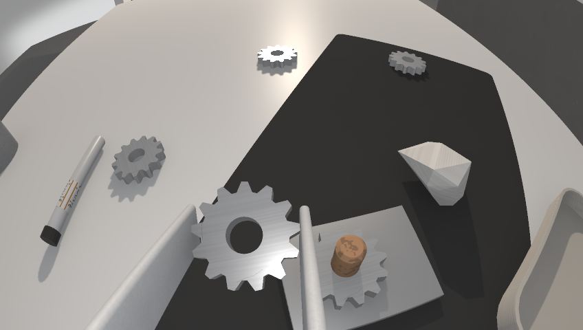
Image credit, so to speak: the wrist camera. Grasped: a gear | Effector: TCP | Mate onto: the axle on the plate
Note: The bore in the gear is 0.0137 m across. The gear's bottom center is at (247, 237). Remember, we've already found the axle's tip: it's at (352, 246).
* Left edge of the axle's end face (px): (340, 246)
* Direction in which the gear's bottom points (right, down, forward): [0.00, 0.38, 0.92]
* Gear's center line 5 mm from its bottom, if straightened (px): (245, 231)
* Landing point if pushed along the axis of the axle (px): (249, 245)
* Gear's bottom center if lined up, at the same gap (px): (354, 239)
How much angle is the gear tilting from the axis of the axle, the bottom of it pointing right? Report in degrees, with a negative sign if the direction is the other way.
-1.7
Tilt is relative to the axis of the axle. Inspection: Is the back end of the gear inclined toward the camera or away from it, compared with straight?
The back end is inclined 19.4° toward the camera.
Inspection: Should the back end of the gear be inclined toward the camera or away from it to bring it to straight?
The back end should be inclined 19.4° away from the camera.
